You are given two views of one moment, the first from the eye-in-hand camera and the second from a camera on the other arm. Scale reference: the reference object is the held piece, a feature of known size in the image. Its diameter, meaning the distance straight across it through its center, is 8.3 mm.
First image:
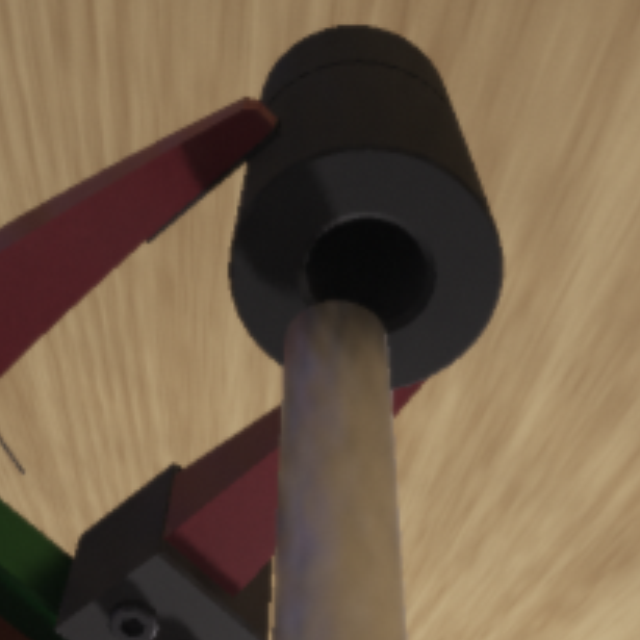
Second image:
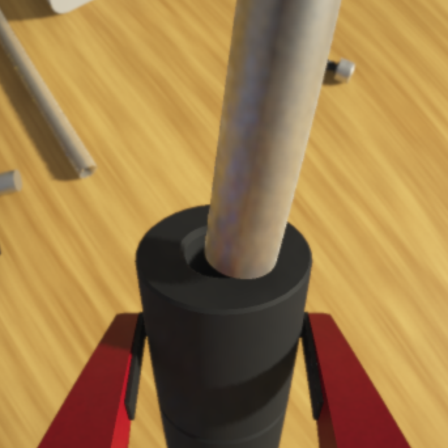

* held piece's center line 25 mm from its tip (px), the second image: [281, 35]
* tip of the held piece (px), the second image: [240, 252]
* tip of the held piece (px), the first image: [335, 343]
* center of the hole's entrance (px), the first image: [366, 276]
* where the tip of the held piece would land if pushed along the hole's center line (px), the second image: [240, 273]
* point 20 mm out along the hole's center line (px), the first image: [375, 401]
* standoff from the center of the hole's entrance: 3 mm
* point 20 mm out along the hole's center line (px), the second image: [224, 94]
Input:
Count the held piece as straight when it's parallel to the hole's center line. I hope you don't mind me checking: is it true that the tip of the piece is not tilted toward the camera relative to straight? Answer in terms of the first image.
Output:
No
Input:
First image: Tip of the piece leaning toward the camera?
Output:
Yes
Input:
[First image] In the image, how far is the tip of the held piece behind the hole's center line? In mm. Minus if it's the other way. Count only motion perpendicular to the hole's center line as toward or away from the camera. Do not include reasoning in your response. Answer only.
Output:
4
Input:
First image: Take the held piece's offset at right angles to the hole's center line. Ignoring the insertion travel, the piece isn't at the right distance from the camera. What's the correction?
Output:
Bring it closer to the camera.
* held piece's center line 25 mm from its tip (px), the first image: [338, 573]
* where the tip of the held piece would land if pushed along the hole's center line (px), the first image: [335, 325]
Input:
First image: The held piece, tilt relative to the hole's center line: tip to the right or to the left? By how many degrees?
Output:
0 degrees
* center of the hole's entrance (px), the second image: [223, 248]
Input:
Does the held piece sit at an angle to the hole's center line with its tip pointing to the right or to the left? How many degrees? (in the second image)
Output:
left, 7 degrees
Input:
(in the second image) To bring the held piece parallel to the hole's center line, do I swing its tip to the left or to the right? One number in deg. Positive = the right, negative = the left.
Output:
7
